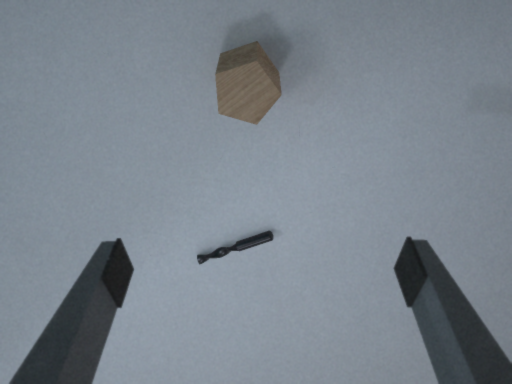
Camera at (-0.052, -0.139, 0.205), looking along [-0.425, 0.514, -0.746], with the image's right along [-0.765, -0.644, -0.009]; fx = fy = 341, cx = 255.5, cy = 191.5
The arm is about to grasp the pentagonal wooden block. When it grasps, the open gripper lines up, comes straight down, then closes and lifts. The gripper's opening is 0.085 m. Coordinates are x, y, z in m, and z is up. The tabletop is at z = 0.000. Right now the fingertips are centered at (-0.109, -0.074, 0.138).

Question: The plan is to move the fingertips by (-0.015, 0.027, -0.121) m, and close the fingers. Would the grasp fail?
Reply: Yes
